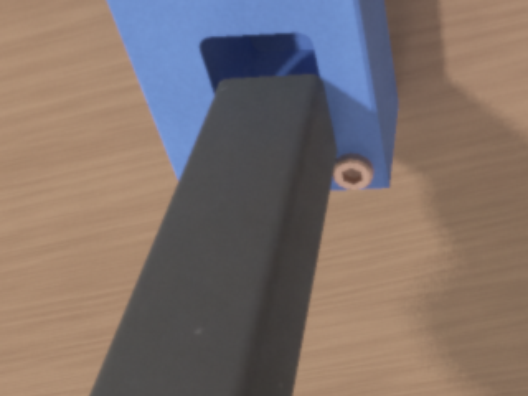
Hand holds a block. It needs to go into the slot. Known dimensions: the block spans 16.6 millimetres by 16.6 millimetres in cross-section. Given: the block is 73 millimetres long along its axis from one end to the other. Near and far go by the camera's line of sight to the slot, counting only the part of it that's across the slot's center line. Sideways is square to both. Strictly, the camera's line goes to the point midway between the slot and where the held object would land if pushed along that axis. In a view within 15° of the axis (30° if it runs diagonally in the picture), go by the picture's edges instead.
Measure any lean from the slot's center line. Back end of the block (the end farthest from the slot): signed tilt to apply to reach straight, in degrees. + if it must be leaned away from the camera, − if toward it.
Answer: 2°
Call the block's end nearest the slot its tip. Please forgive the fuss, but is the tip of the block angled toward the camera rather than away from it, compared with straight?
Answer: No
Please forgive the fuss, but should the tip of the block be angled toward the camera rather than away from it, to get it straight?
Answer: Yes
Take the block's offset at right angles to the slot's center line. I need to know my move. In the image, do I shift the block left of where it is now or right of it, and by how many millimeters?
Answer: Left of it, 4 mm
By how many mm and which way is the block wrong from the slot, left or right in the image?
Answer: 4 mm right
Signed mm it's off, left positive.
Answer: -4 mm
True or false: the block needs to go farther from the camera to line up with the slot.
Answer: False
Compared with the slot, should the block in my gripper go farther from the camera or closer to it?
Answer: It should go closer to the camera.
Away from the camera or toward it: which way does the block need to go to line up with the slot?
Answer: toward
